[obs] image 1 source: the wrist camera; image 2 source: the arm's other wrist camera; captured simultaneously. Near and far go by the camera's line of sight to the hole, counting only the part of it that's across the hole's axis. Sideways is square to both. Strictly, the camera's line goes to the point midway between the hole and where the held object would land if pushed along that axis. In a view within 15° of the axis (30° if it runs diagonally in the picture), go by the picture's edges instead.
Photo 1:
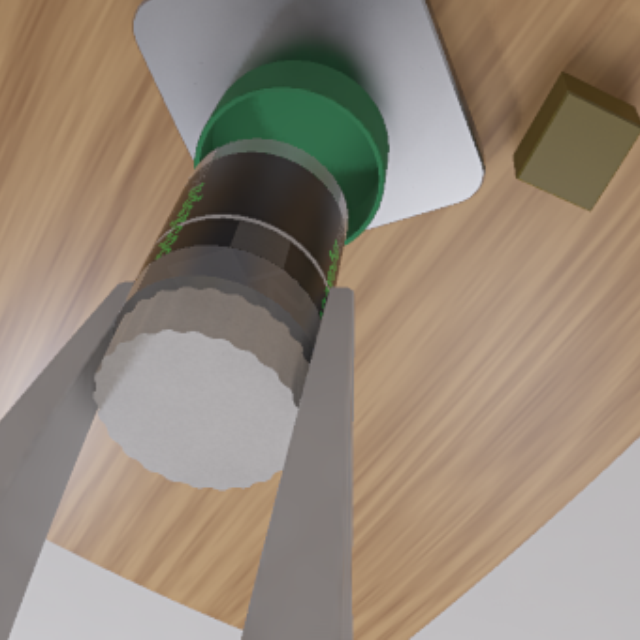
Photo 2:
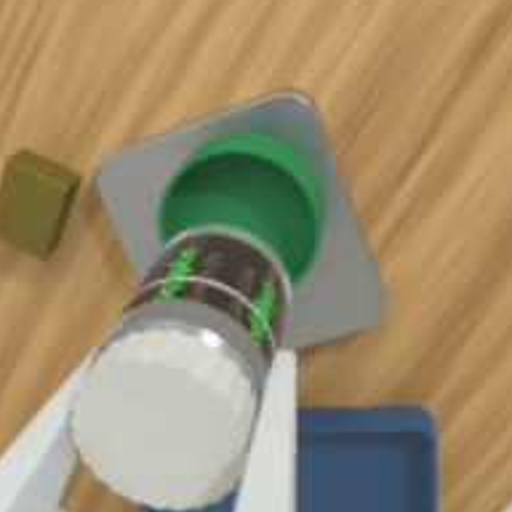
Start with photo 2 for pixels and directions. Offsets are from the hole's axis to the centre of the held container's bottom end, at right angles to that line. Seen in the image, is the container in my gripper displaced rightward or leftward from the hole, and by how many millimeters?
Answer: Rightward, 2.7 mm

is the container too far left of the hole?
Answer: no

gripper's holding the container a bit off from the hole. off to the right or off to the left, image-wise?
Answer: to the right

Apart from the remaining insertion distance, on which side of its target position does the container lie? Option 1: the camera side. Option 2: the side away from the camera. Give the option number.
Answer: 2

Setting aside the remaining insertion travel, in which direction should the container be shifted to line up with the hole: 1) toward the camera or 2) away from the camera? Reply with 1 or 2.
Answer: 1

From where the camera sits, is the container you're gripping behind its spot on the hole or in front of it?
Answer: Behind
